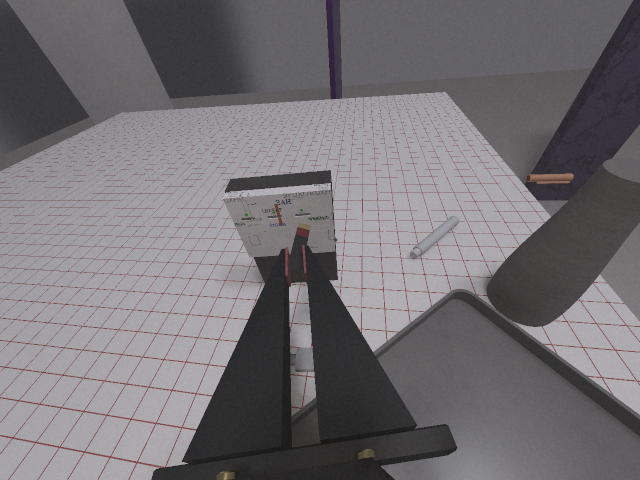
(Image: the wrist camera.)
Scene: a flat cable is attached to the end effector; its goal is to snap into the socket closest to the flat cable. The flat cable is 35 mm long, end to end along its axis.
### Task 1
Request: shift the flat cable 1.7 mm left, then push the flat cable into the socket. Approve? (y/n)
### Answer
No. Tilt the flat cable's back end 7.3 degrees right and 6.1 degrees closer to the camera, pivoting on its leading end. Roll it 19.3 degrees counterclockwise, as seen from its back end. Then make that move, and guide it straight in.
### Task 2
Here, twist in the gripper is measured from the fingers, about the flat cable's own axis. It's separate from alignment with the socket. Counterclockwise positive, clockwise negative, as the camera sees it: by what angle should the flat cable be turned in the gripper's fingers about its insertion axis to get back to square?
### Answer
18.3°
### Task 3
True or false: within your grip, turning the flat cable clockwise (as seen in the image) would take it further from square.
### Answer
True
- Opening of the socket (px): (302, 214)
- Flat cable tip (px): (304, 224)
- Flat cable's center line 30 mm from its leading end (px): (295, 263)
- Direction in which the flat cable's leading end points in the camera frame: [0.13, -0.76, 0.63]
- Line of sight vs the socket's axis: 39.0 degrees
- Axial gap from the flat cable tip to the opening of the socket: 9.6 mm
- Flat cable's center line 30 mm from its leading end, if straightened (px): (302, 260)
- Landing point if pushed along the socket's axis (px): (305, 214)
